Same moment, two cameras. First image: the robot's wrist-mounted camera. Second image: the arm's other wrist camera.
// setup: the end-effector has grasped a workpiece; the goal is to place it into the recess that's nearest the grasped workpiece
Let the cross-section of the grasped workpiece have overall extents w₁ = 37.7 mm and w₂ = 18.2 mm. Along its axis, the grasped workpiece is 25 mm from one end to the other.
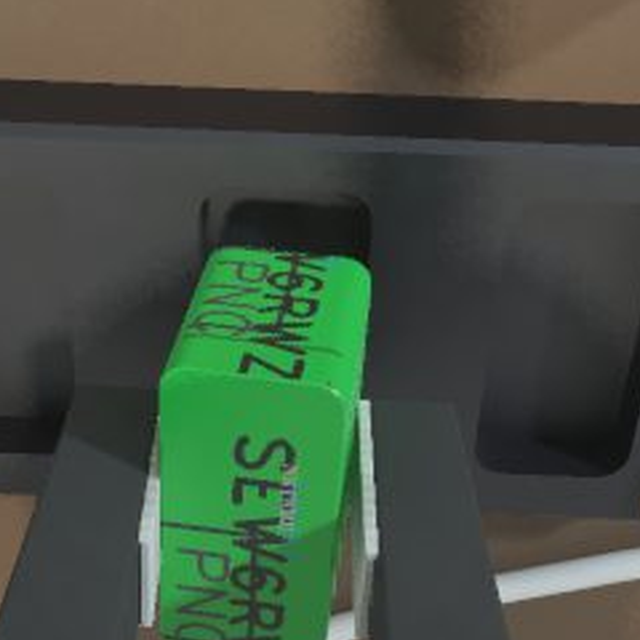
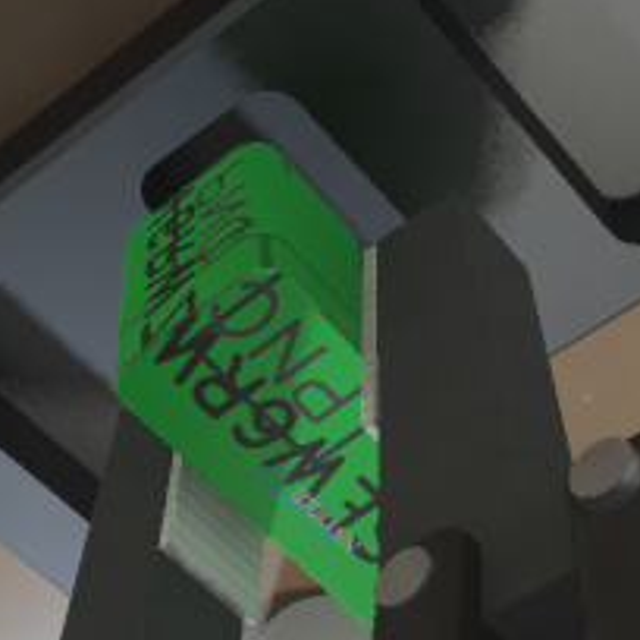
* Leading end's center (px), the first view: (281, 393)
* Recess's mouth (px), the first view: (280, 336)
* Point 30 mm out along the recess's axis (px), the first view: (274, 489)
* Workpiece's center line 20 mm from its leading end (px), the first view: (254, 500)
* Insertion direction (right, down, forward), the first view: [0.03, -0.57, 0.82]
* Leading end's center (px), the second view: (309, 314)
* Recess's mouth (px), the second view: (322, 262)
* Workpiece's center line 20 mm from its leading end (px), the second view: (323, 429)
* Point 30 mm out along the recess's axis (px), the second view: (313, 446)
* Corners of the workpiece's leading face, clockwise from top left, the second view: (113, 241), (257, 128), (491, 383), (354, 478)
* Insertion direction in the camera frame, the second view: [0.03, -0.57, 0.82]
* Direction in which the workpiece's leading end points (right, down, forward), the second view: [-0.07, -0.50, 0.86]
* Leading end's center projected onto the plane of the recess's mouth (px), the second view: (312, 256)
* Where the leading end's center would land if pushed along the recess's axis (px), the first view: (283, 344)
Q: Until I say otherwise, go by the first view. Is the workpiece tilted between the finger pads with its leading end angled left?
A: No
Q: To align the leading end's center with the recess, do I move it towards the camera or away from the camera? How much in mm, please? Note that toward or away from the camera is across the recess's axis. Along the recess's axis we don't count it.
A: Towards, 1 mm
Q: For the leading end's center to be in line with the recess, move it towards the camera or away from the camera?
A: Towards
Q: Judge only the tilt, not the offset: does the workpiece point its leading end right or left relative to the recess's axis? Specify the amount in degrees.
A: Right, 7°
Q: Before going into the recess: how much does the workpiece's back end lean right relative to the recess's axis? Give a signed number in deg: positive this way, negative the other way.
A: -7
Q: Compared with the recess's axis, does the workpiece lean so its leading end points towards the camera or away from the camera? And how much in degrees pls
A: 0°
